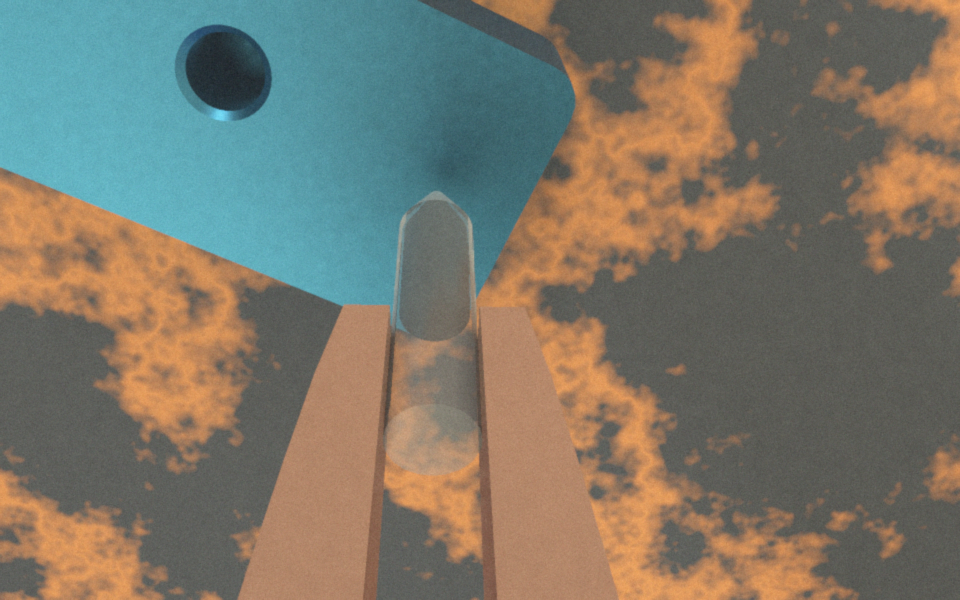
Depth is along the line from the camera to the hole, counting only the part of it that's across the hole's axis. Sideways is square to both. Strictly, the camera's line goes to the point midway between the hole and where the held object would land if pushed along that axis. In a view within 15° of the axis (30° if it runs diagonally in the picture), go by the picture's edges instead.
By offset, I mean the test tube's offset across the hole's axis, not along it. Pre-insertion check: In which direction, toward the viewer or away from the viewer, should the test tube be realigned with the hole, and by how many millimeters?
Toward the viewer, 0.7 mm

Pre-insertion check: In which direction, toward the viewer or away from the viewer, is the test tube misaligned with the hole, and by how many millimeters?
Away from the viewer, 0.7 mm

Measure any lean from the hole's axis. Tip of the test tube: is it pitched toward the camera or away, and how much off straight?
Toward, 8.0°

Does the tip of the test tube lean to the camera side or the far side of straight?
It leans to the camera side, by 8.0°.

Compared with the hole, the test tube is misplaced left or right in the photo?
Right

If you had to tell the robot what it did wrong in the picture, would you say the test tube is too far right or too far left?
I'd say it's too far right.

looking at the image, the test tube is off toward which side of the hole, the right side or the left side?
the right side

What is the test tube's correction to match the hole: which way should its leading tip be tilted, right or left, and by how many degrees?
Right, 5.6 degrees
